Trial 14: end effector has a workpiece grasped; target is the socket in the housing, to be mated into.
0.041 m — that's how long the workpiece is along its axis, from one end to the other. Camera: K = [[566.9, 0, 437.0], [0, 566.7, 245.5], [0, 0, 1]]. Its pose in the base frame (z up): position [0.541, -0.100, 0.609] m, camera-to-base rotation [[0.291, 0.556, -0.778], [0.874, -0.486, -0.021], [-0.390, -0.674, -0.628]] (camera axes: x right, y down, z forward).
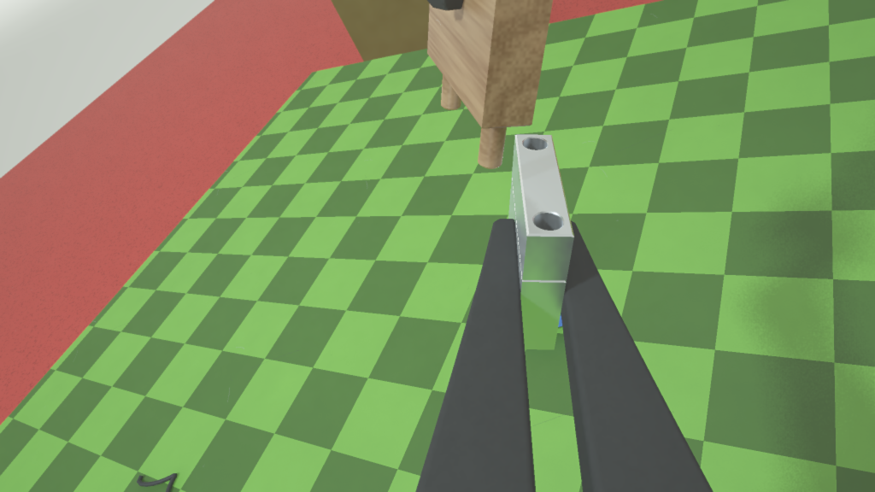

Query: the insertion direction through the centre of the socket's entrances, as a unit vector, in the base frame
[-0.07, -0.37, -0.93]
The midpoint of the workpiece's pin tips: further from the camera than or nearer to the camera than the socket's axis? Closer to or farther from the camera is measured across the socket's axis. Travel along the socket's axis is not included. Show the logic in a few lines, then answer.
Leading end at (468, 133), socket at (541, 178)
Gap along the axis ≈ 4.9 mm
Pushed straight in, it lands at (468, 150)
Its miss has a component of 24.0 px further from the camera
Scale that way ≈ 2.21 px/mm
Offset = 24.0 / 2.21 = 10.9 mm
Answer: Further
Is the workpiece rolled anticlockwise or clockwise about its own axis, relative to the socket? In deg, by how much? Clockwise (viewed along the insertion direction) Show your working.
Across its leading end, its midline runs from (458, 133) to (478, 132)
Matched to the socket, that would run from (457, 132) to (478, 134)
So it's rolled about 17° anticlockwise
Answer: Anticlockwise, 17°
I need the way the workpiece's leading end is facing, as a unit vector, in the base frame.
[-0.03, -0.45, -0.89]
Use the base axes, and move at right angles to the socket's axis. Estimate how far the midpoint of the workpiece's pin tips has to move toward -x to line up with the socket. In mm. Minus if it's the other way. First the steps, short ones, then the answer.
Move to the right ≈ 18.0 mm, along [0.41, 0.84, -0.36]
Move further from the camera ≈ -10.8 mm, along [-0.91, 0.40, -0.09]
x: 18.0 × 0.41 + -10.8 × -0.91 = 17.2 mm
Answer: -17.2
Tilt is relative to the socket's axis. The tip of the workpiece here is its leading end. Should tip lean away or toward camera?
away
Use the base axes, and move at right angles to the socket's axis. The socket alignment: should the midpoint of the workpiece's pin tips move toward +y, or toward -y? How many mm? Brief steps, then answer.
Move to the right ≈ 18.0 mm, along [0.41, 0.84, -0.36]
Move further from the camera ≈ -10.8 mm, along [-0.91, 0.40, -0.09]
y: 18.0 × 0.84 + -10.8 × 0.4 = 10.8 mm
Answer: +y, 10.8 mm
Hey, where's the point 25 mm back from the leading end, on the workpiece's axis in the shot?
(478, 28)
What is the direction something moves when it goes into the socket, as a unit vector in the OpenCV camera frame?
[0.02, 0.76, 0.65]
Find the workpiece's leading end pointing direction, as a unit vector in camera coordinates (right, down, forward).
[-0.06, 0.80, 0.59]
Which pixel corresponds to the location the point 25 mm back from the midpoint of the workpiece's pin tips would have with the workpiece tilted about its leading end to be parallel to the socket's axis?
(470, 30)
